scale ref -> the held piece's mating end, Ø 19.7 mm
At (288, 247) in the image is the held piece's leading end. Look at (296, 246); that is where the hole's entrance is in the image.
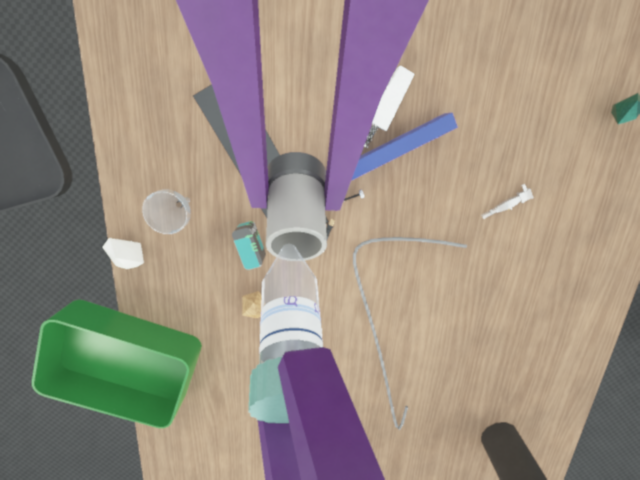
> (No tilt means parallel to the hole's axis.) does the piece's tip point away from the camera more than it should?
yes
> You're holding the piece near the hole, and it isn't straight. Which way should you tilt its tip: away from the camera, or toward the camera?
toward
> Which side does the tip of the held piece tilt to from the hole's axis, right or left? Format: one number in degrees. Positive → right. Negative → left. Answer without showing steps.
-2
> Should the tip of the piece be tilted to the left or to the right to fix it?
The tip should be tilted to the right.
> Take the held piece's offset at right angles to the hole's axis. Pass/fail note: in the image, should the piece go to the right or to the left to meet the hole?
To the right
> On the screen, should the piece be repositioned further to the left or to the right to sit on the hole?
It should be repositioned further to the right.
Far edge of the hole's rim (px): (296, 259)
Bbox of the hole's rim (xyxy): [271, 231, 322, 259]
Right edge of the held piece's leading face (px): (295, 247)
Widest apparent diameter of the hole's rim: 51 px
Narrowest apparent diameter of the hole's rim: 28 px
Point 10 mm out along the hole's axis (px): (296, 267)
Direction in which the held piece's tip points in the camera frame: [-0.09, -0.73, 0.68]
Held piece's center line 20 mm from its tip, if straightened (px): (288, 293)
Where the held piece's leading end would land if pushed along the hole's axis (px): (289, 245)
